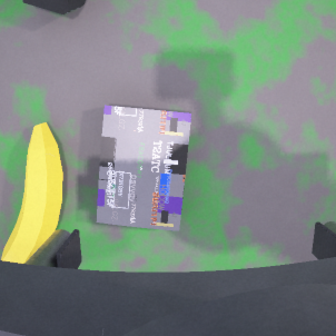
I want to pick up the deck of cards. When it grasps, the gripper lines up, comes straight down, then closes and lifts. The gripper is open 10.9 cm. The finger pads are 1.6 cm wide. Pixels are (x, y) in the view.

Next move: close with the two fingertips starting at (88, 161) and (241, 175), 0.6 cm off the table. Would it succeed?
Yes.
